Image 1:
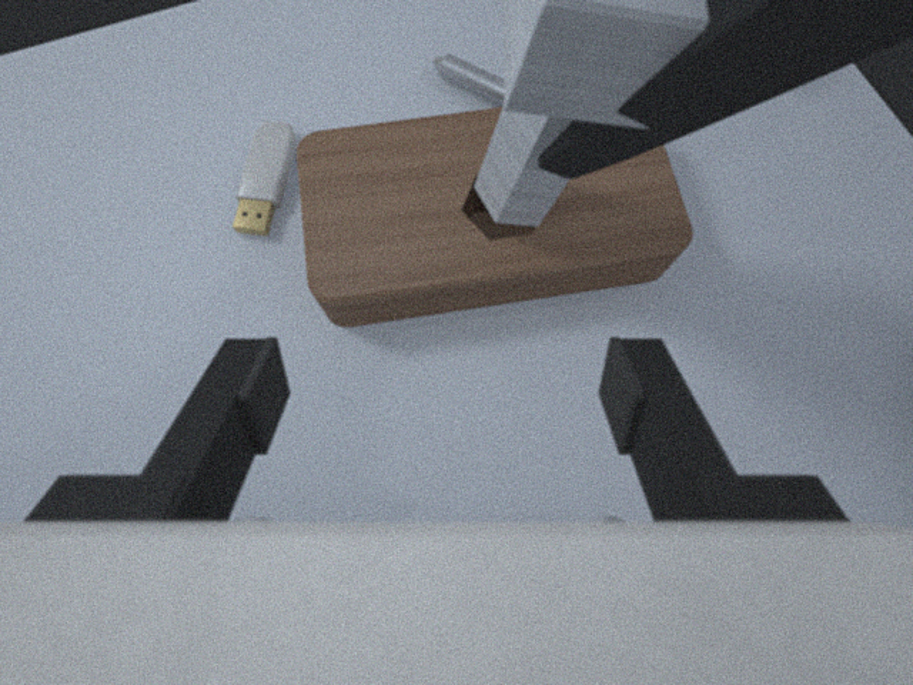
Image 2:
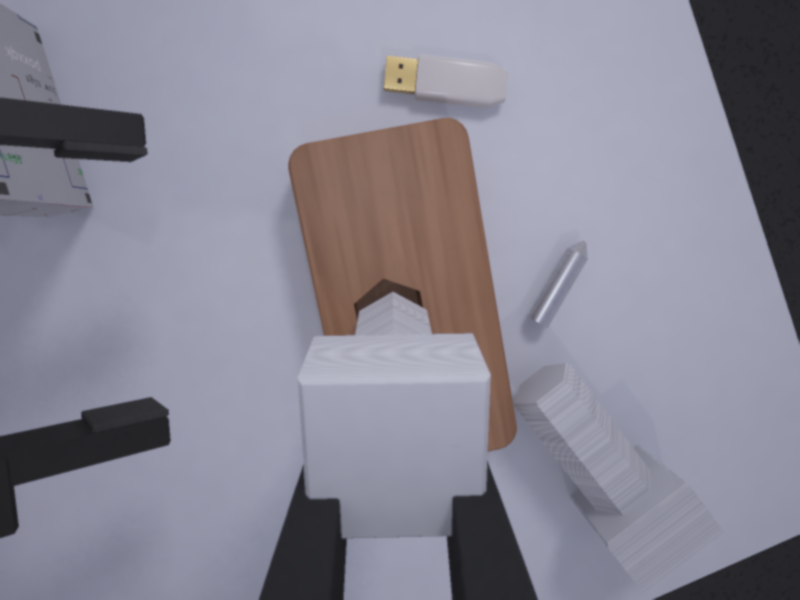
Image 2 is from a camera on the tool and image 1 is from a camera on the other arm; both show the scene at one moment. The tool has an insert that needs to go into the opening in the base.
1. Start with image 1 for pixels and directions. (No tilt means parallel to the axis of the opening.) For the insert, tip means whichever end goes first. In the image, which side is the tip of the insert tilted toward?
Left
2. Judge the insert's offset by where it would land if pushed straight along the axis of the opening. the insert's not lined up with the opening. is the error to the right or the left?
to the right
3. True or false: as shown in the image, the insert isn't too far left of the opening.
True
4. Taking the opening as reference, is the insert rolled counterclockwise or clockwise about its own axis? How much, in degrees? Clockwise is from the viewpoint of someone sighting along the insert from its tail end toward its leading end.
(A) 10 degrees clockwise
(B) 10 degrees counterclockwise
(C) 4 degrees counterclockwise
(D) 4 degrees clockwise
A
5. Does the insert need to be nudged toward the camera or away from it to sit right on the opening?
Toward it
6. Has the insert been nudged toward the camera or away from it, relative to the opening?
Away from it
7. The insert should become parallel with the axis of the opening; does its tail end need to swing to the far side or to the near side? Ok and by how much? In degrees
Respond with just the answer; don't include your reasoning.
Far side, 1 degree
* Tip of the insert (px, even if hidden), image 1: [515, 192]
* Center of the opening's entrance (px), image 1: [503, 204]
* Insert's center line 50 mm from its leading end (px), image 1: [575, 75]
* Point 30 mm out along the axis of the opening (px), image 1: [514, 142]
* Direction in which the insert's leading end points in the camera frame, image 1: [-0.16, 0.25, 0.95]
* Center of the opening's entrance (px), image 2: [390, 316]
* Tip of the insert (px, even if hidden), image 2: [393, 327]
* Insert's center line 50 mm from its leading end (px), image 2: [394, 391]
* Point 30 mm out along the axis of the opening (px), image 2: [395, 332]
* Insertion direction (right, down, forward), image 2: [-0.06, -0.13, 0.99]
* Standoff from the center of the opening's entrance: 5.9 mm
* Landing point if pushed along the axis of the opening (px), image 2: [392, 325]
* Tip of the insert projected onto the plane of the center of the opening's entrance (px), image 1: [513, 202]
